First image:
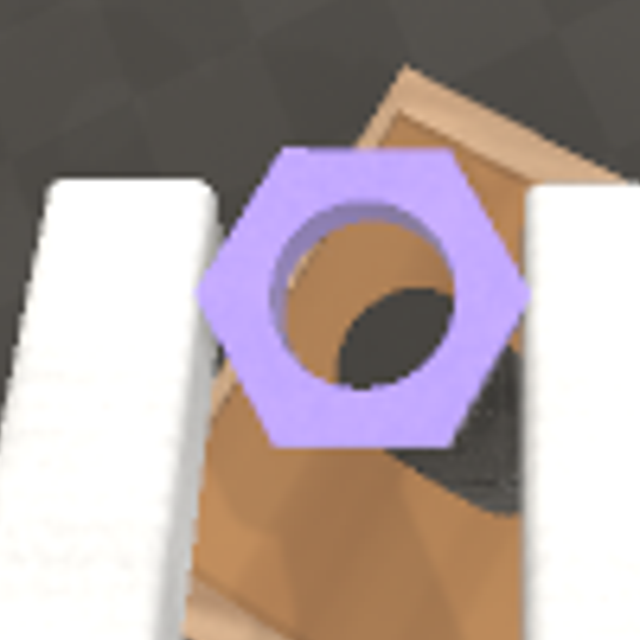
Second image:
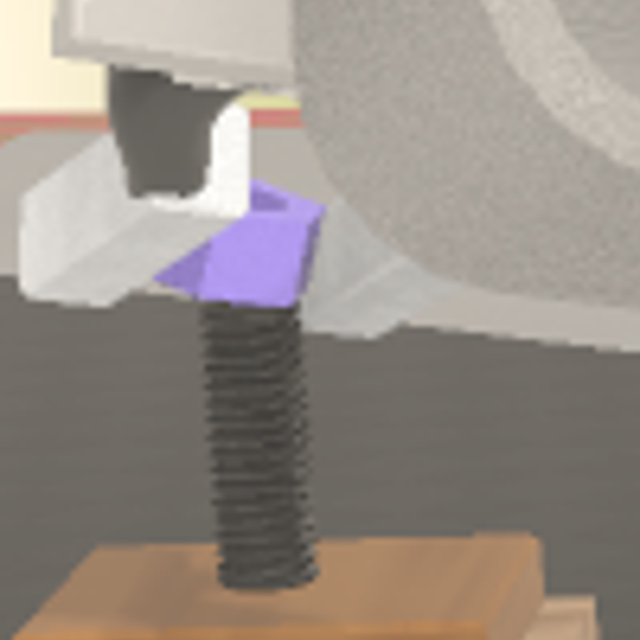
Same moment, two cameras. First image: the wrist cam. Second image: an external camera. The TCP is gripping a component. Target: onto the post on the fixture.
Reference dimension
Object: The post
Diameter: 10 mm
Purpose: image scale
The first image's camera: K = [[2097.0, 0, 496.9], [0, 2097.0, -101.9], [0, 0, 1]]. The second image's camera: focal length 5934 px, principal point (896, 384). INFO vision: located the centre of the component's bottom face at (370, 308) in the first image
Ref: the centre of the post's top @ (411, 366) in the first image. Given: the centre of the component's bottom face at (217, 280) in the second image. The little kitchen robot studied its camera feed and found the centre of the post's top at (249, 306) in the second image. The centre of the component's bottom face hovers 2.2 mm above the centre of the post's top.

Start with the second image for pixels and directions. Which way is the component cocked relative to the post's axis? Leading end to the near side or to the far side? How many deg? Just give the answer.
far side, 3.2°

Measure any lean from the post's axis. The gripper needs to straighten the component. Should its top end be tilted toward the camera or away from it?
away

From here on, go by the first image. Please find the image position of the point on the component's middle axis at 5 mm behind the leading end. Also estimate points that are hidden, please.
(366, 300)

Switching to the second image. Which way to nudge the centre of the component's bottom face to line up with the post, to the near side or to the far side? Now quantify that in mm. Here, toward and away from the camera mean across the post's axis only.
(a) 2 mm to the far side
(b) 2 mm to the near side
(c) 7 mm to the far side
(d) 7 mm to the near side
b

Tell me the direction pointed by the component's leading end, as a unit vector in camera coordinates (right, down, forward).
[-0.22, 0.95, 0.22]

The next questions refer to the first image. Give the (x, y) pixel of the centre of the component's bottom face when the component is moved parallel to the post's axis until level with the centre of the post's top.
(381, 317)

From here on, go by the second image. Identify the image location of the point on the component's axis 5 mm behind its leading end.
(228, 230)

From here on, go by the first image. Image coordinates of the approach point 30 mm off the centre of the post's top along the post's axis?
(241, 233)

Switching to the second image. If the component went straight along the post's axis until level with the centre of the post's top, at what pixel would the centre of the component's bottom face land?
(219, 304)

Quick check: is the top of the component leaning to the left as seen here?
No.

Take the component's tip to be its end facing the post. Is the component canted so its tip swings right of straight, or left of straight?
Left

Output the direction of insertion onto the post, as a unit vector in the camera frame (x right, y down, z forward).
[0.05, 0.98, 0.20]

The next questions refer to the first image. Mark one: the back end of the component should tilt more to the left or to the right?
left

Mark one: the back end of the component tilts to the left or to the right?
right

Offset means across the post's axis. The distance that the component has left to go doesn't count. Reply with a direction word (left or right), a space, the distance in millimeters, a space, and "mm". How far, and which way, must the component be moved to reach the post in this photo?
right 2 mm

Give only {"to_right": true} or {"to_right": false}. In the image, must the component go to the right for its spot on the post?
{"to_right": true}
